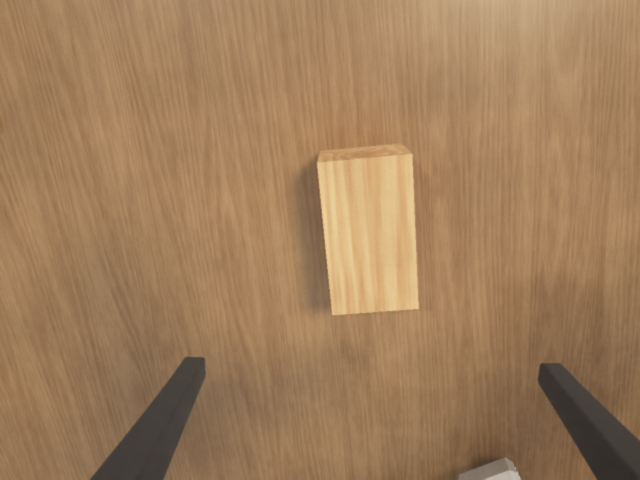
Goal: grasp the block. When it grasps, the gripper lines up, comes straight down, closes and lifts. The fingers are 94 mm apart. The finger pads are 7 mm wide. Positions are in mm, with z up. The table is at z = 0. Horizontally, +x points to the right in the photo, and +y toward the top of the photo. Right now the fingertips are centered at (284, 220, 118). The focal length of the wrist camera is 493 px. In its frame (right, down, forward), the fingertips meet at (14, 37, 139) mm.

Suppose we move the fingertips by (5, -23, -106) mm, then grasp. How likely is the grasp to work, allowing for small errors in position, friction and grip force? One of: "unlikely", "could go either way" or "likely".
could go either way

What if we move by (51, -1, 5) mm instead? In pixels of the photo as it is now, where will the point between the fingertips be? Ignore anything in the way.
(561, 386)

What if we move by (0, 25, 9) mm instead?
(375, 300)

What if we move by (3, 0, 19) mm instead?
(388, 413)

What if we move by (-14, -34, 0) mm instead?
(319, 464)
